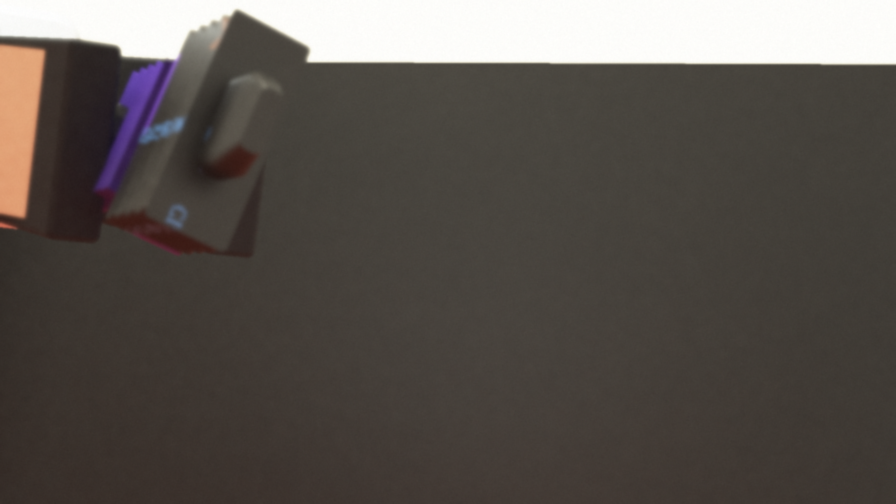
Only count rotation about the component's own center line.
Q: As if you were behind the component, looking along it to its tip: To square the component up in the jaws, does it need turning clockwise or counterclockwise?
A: Clockwise
